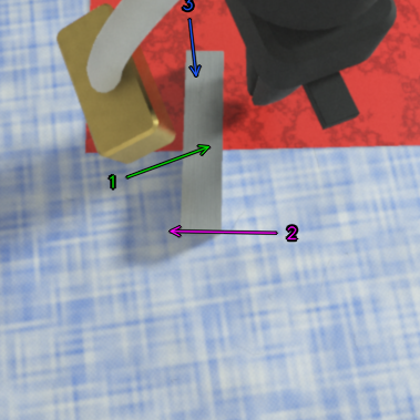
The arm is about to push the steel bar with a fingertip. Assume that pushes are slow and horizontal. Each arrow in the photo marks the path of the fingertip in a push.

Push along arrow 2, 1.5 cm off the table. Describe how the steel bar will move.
It slides, and turns clockwise by about 30° (seen from above).
